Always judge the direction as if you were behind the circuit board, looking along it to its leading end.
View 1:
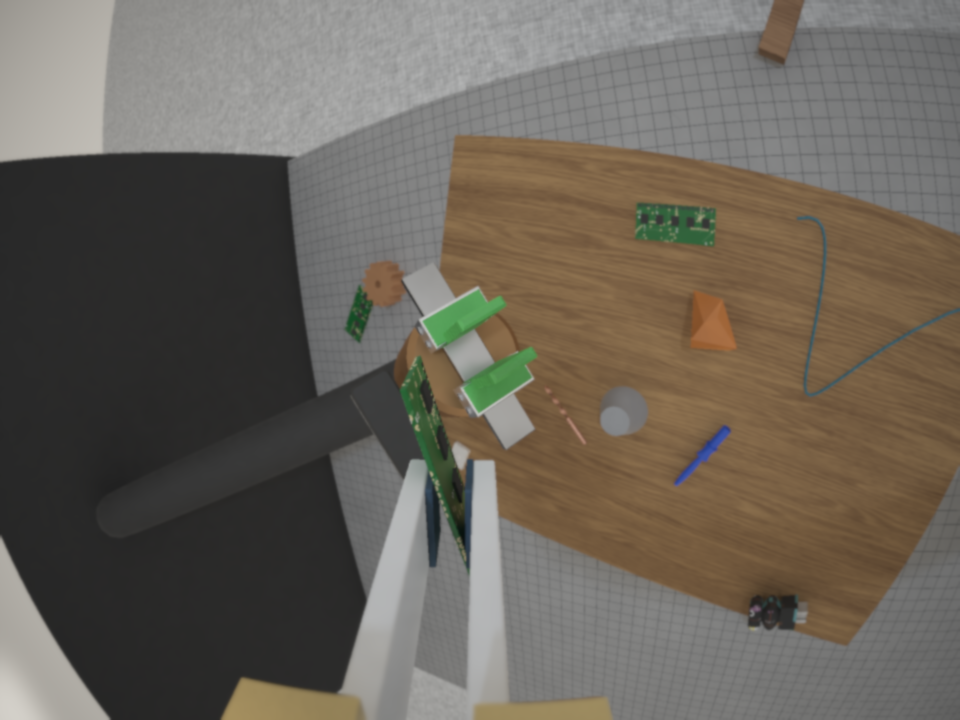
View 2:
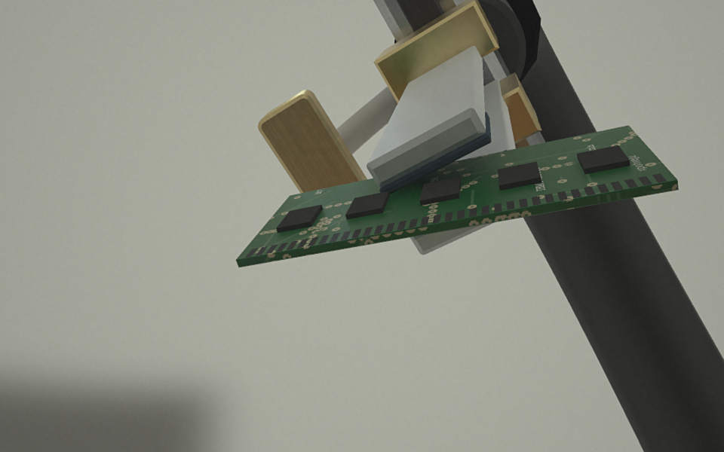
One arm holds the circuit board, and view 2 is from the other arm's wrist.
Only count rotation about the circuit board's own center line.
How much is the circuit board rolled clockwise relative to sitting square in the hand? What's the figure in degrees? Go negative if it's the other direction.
-16
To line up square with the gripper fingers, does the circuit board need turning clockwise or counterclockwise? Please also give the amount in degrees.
16° clockwise
